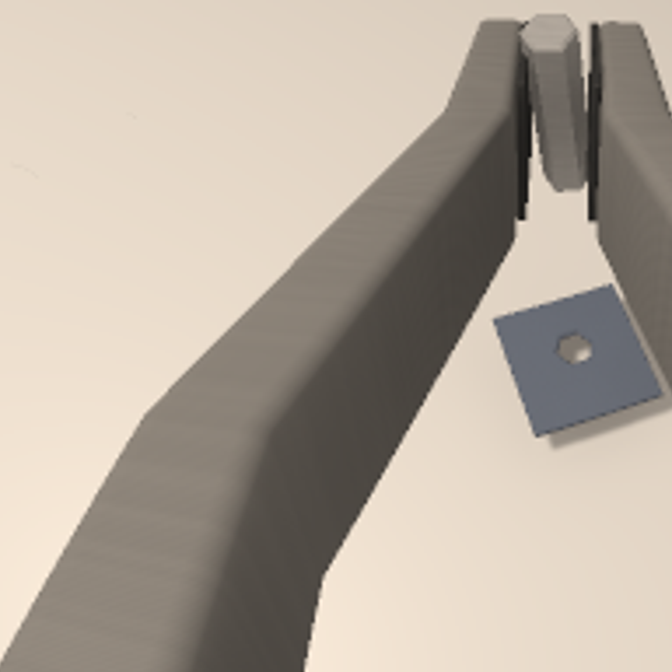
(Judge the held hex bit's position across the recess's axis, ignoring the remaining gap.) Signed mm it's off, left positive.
2 mm

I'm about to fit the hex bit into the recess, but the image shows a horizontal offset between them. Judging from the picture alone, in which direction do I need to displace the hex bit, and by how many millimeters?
Right, 2 mm.

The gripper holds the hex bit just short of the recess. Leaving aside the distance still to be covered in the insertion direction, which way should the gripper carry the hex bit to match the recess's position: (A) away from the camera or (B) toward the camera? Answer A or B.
A

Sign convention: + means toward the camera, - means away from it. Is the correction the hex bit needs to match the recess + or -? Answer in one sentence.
The correction is -.

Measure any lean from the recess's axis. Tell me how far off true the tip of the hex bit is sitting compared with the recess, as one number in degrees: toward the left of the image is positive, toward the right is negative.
-5°
